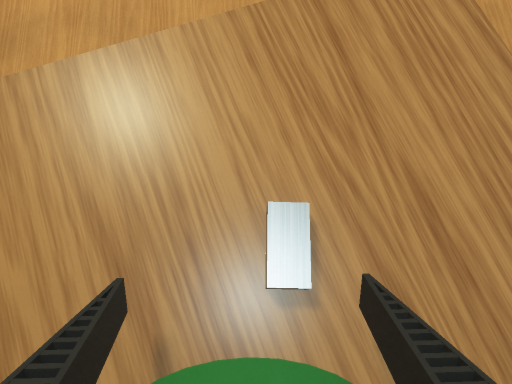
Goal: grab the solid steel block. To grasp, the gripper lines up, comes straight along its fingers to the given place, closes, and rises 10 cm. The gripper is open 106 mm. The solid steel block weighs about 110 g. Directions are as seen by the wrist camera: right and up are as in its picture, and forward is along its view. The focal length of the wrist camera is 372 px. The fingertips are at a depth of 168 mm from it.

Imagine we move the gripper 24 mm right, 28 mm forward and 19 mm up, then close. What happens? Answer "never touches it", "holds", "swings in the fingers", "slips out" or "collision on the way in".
holds
